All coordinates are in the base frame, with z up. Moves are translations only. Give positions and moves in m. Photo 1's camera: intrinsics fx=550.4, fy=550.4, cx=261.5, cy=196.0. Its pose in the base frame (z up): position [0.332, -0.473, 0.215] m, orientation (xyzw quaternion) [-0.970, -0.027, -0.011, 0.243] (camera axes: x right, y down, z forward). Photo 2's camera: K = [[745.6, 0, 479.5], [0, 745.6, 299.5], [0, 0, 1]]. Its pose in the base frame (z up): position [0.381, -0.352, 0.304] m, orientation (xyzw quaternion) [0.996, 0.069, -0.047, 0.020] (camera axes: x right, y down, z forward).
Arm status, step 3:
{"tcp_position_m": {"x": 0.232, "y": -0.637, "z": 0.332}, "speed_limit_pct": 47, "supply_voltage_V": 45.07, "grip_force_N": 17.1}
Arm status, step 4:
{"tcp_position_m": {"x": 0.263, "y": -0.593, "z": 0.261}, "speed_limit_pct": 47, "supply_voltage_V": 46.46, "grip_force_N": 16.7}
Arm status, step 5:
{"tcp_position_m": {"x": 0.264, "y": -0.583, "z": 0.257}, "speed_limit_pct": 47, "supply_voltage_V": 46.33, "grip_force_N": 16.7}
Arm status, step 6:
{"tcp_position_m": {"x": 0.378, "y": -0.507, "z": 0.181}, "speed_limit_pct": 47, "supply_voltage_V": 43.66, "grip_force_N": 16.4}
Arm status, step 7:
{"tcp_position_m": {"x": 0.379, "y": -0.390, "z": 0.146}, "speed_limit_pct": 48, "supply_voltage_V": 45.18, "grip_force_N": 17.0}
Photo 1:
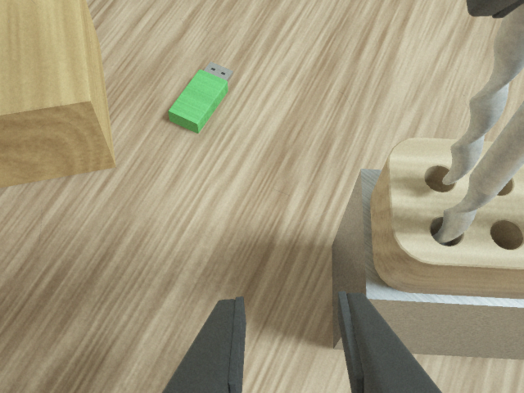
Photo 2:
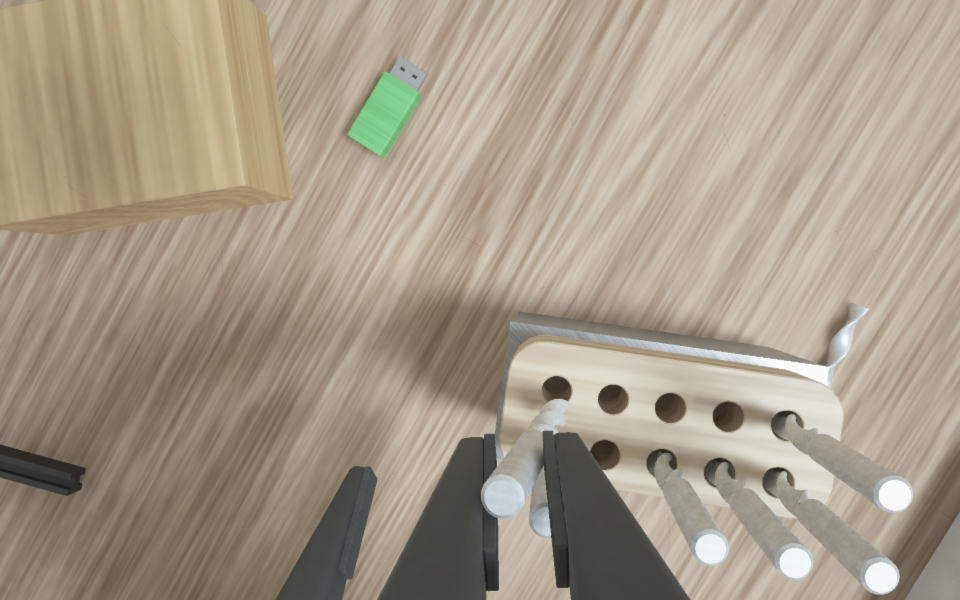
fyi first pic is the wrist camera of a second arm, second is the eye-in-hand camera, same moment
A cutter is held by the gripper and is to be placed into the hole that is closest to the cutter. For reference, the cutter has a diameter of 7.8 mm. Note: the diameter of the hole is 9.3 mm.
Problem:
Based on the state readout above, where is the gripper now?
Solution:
{"x": 0.379, "y": -0.390, "z": 0.146}
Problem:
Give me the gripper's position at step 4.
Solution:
{"x": 0.263, "y": -0.593, "z": 0.261}
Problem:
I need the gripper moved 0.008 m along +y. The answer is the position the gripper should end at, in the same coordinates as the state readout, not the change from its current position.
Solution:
{"x": 0.379, "y": -0.382, "z": 0.146}
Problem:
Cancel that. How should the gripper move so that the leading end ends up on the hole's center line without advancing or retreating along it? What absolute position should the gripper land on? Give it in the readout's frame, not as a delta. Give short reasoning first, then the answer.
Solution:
Now at {"x": 0.379, "y": -0.390, "z": 0.146}
Move by {"x": -0.001, "y": 0.004, "z": 0.000}
x: 0.379 - 0.001 = 0.378
y: -0.390 + 0.004 = -0.386
z: 0.146 + 0.000 = 0.146
Answer: {"x": 0.378, "y": -0.386, "z": 0.146}
